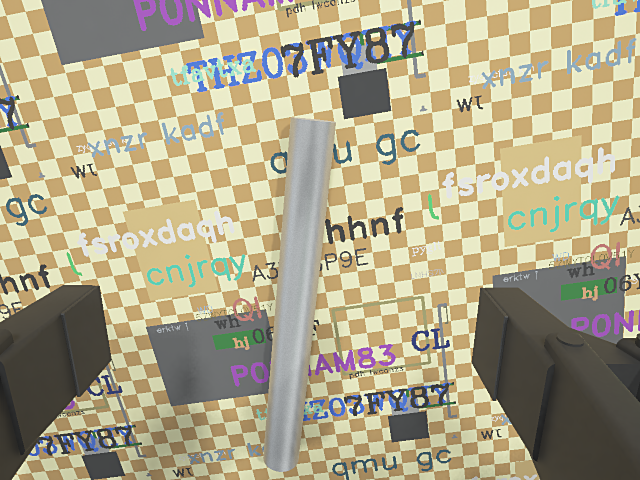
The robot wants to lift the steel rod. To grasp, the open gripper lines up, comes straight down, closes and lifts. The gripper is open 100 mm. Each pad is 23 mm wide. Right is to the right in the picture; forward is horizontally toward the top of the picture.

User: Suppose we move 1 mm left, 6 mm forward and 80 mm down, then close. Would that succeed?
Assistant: No.
